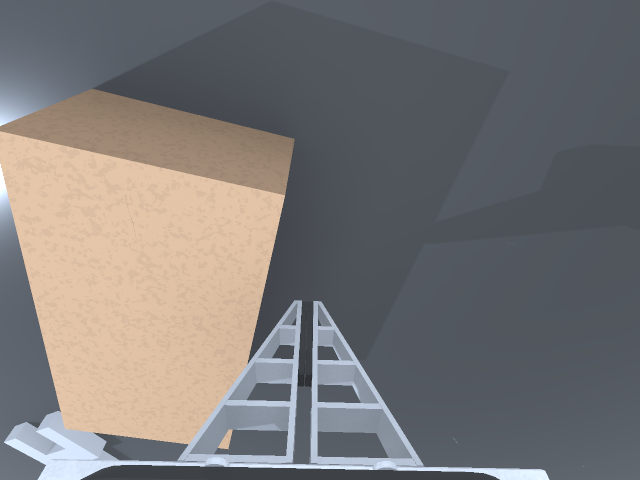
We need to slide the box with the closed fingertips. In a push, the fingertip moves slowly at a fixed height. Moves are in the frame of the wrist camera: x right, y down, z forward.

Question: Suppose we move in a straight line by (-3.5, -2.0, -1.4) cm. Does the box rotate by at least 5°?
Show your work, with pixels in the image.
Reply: The push goes from (307, 307) to (200, 254).
In the image, it goes mostly left.
The center of mass is at (170, 295). Projected to the push's height, it's at (161, 313).
The push's line passes above the center of mass.
Pushing left, above the center of mass, turns it counterclockwise.
Answer: Yes.
